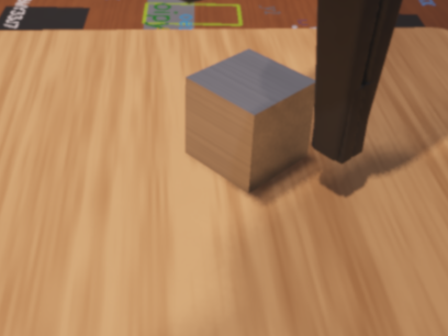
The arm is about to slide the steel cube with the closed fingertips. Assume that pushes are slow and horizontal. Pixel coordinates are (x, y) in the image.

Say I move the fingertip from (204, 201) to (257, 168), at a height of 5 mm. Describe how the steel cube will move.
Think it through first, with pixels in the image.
In the image, it goes mostly right.
The center of mass is at (248, 118). Projected to the push's height, it's at (247, 142).
The push's line passes below the center of mass.
Pushing right, below the center of mass, turns it counterclockwise.
Answer: It slides, and turns counterclockwise by about 25° (seen from above).
